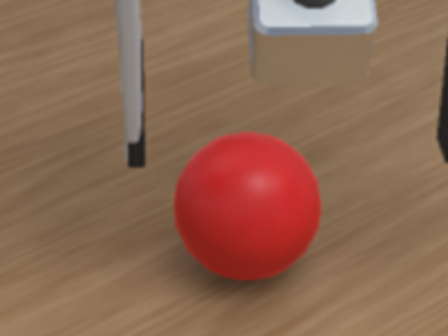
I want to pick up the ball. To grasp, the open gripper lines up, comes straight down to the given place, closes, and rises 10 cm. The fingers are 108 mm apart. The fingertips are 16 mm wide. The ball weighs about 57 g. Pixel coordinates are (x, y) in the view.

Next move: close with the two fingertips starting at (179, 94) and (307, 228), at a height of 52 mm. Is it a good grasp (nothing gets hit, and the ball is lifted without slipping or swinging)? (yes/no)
no
